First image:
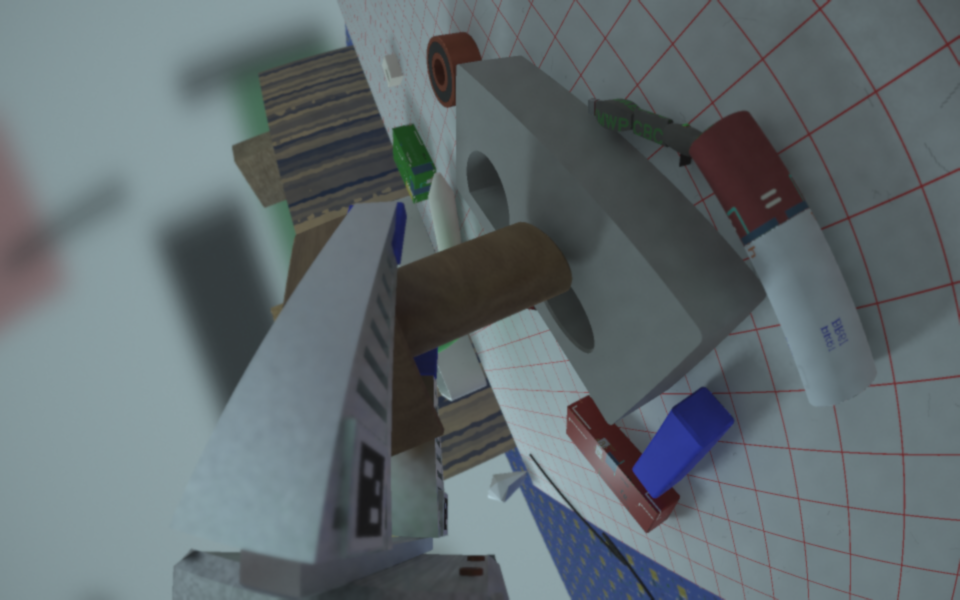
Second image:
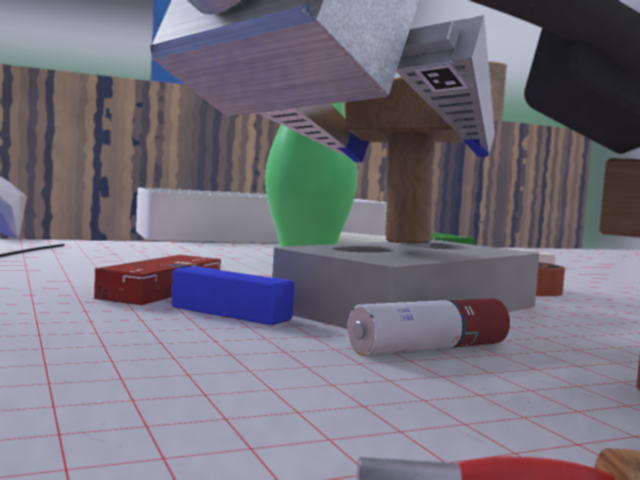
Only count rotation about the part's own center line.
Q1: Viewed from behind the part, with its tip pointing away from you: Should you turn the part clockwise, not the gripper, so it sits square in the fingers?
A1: Yes

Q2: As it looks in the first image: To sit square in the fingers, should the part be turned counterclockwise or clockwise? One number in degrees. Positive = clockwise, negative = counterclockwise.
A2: 30

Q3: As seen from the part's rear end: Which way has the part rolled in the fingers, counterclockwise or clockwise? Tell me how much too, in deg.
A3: 30° counterclockwise

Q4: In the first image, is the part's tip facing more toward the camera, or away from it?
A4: Away

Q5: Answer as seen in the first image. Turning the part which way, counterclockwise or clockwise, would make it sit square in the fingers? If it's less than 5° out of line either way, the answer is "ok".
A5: Clockwise
